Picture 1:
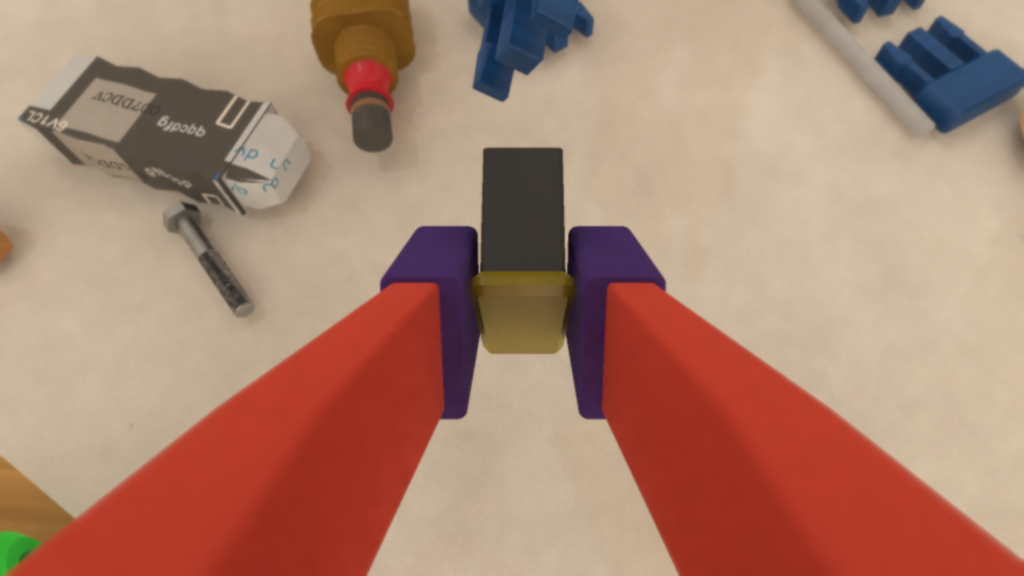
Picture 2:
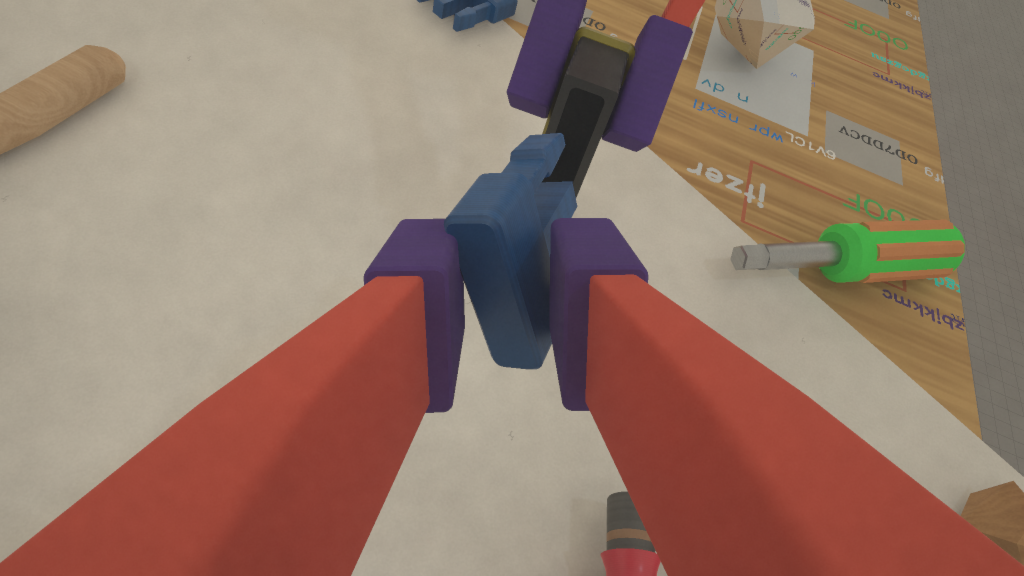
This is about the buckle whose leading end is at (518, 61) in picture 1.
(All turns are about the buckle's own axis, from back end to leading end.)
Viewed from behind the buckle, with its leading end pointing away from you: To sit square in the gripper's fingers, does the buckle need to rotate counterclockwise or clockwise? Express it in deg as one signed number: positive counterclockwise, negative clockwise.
-15.1
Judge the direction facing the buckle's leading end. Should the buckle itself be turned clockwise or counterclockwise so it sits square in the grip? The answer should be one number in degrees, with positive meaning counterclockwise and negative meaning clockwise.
15.1
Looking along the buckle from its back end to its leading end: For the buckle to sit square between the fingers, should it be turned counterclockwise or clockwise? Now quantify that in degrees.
15.1° clockwise
